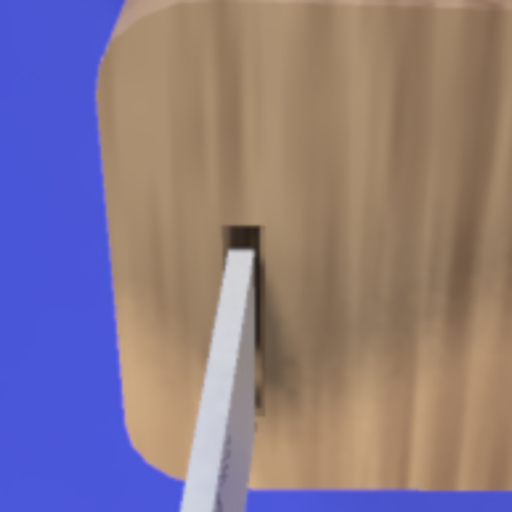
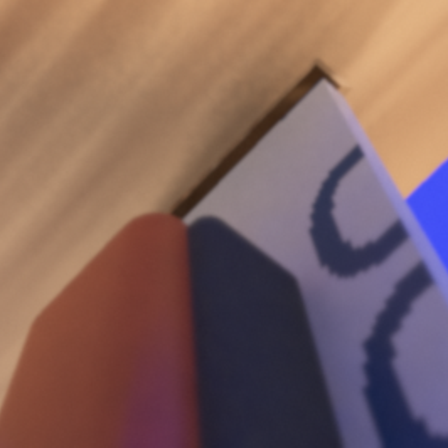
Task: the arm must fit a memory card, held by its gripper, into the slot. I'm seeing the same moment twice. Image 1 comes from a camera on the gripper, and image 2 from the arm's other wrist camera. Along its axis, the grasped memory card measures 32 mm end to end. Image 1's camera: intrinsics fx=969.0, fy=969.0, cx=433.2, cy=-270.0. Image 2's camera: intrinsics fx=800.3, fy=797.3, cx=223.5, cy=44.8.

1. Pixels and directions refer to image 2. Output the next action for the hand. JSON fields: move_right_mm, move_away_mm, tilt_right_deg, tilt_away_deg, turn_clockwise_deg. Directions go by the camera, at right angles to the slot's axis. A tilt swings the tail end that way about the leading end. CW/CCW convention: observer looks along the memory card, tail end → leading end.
{"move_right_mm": 0.0, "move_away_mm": 0.1, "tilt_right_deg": 0, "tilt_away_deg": 0, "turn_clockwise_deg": 0}
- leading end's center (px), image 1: (243, 343)
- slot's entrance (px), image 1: (245, 326)
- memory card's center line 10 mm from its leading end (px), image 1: (224, 464)
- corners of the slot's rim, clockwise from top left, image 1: (228, 229), (259, 230), (260, 413), (232, 413)
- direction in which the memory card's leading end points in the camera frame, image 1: [-0.03, -0.39, 0.92]
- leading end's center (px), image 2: (219, 200)
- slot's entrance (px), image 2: (217, 191)
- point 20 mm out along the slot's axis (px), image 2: (244, 375)
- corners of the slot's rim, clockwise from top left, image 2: (317, 66), (343, 88), (126, 307), (100, 288)
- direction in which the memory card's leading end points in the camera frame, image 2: [-0.08, -0.31, 0.95]
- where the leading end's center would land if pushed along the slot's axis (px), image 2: (218, 190)
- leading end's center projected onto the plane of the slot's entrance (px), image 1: (245, 327)
